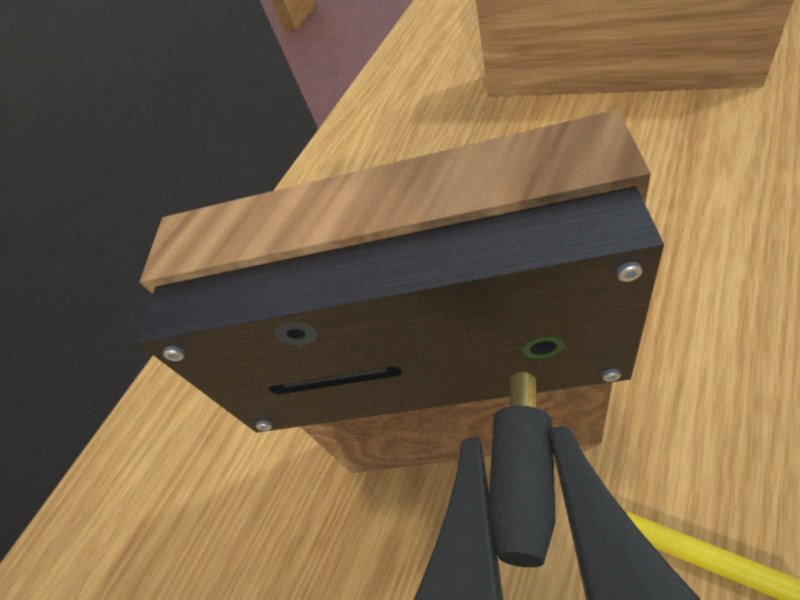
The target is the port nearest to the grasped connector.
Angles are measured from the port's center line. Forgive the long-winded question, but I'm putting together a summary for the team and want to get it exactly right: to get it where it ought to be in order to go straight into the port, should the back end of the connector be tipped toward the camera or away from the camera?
Away

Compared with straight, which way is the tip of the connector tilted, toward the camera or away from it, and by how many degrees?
Away from the camera, 10°

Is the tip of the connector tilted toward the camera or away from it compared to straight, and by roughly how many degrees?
Away from the camera, 10°

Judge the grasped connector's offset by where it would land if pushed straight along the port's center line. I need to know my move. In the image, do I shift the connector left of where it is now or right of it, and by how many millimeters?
Right of it, 5.7 mm

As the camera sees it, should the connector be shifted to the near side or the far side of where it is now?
the far side

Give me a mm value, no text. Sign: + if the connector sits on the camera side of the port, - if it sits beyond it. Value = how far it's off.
2.3

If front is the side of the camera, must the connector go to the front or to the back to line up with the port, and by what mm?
To the back, 2.3 mm.

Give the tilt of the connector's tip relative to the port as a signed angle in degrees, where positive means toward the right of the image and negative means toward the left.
+10°
